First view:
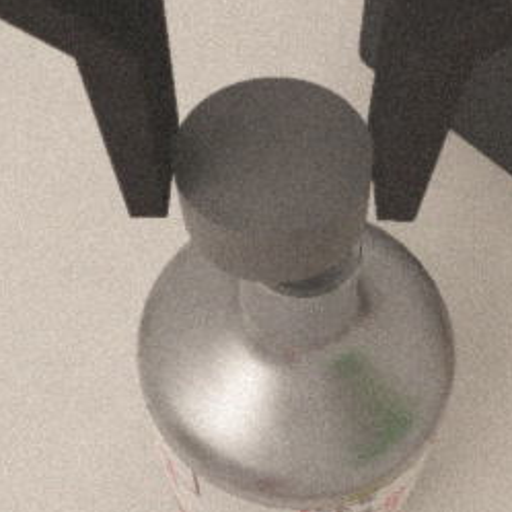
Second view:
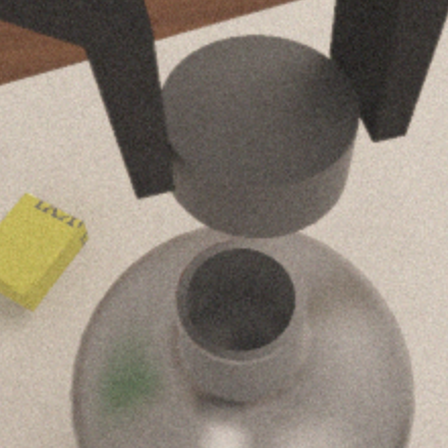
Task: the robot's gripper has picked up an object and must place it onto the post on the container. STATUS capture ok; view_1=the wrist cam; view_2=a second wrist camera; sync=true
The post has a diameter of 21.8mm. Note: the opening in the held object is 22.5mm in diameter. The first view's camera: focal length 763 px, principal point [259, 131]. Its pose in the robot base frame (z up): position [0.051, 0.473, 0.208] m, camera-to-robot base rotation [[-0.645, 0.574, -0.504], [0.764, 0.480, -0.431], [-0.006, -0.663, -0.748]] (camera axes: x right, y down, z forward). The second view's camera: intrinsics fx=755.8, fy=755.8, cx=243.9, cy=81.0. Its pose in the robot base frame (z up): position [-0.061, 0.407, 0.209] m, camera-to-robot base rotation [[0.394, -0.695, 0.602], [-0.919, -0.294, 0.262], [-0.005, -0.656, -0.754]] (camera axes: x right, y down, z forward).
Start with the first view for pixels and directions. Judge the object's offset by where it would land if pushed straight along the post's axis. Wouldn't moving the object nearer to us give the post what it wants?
No
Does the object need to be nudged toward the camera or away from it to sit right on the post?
Away from it
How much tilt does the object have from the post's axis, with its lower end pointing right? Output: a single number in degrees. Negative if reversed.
+2
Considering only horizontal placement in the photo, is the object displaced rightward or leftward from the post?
It's displaced leftward.
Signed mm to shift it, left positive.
-5 mm
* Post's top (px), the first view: [301, 245]
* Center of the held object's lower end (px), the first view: [274, 201]
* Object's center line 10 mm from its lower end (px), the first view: [272, 159]
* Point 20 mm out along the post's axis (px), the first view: [305, 176]
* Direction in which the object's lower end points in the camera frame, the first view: [0.05, 0.64, 0.77]
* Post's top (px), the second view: [240, 297]
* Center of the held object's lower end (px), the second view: [255, 159]
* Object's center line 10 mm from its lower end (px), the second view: [258, 114]
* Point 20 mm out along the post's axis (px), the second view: [239, 235]
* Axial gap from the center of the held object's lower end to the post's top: 25 mm
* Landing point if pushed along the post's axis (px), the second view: [255, 243]
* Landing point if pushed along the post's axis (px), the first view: [273, 288]
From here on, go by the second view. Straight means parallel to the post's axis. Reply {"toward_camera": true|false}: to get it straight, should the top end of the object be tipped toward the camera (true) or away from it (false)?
{"toward_camera": true}
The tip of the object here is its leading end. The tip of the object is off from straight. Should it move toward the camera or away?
away
